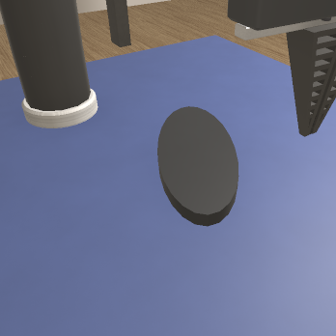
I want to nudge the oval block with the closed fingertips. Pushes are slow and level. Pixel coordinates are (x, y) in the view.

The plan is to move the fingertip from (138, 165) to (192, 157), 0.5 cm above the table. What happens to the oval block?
It slides along with almost no turn.
